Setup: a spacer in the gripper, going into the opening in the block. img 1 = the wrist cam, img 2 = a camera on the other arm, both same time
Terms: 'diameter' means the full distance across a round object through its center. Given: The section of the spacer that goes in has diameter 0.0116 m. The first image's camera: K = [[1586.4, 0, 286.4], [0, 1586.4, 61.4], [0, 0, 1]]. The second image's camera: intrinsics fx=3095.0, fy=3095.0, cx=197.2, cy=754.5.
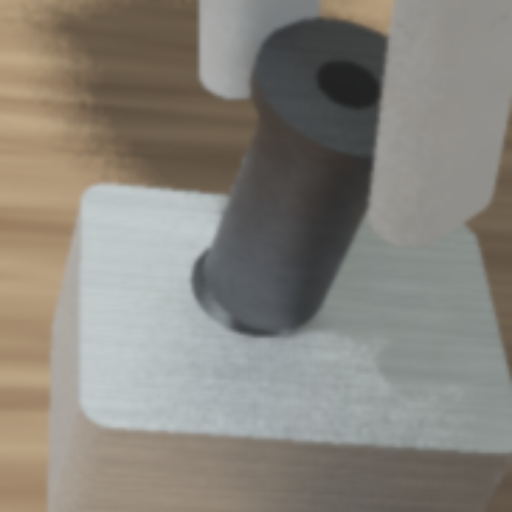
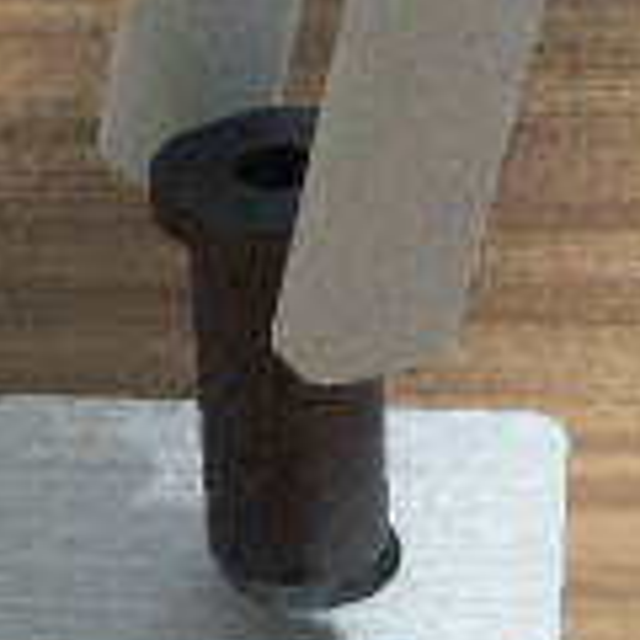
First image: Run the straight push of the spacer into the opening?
No. Swing the spacer's back end 2° left, pivoting on its tip. Move the spacer 0.0008 m left. Then slide it straight in.
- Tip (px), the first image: (265, 278)
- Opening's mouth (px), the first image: (253, 286)
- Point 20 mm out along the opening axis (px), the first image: (306, 134)
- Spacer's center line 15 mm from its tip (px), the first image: (311, 171)
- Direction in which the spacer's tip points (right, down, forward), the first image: [-0.27, 0.70, 0.66]
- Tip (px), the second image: (297, 533)
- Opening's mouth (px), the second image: (310, 553)
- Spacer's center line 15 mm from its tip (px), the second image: (288, 328)
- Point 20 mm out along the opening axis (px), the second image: (306, 286)
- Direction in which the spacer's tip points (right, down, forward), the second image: [0.06, 0.78, 0.62]
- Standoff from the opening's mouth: 0.0014 m
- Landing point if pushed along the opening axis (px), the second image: (298, 551)
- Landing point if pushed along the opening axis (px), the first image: (261, 289)
